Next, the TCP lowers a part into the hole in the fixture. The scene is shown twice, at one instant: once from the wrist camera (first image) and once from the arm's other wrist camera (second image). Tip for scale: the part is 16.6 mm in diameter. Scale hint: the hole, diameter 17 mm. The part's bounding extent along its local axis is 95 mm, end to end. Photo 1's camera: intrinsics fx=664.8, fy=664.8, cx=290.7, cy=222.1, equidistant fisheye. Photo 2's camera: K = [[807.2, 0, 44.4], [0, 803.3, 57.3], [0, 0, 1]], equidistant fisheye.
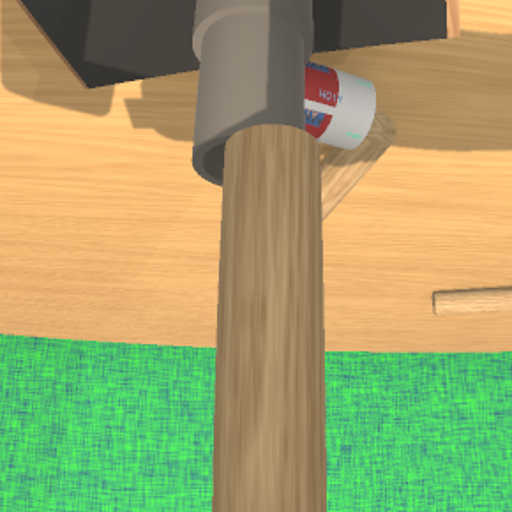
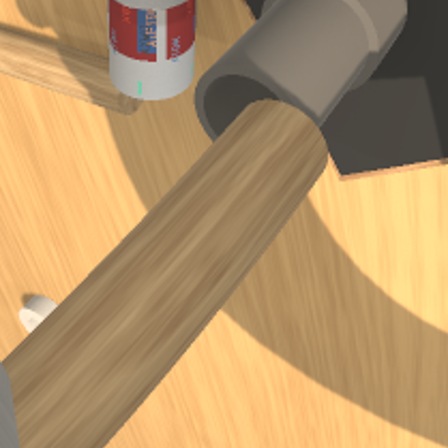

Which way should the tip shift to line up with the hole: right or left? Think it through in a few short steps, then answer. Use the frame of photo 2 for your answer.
Tip at (282, 142), hole at (247, 119)
Gap along the axis ≈ 0.2 mm
Pushed straight in, it lands at (282, 142)
Its miss has a component of 41.8 px right
Scale that way ≈ 6.09 px/mm
Offset = 41.8 / 6.09 = 6.9 mm
=> Left

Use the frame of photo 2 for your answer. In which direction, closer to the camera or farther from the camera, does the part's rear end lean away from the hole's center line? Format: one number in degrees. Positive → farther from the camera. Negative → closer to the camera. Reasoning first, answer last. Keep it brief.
If it were straight, the part would be seen about 47° from end-on
It's seen about 47° from end-on
Its rear end leans 47 - 47 = 0°
=> 0
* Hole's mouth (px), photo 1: (248, 164)
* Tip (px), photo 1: (272, 150)
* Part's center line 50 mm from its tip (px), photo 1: (269, 445)
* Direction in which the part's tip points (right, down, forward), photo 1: [0.00, -0.91, 0.42]
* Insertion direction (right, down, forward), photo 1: [0.00, -0.91, 0.42]
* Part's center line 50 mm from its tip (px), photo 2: (91, 363)
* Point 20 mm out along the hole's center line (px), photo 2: (181, 192)
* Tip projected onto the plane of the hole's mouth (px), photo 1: (272, 149)
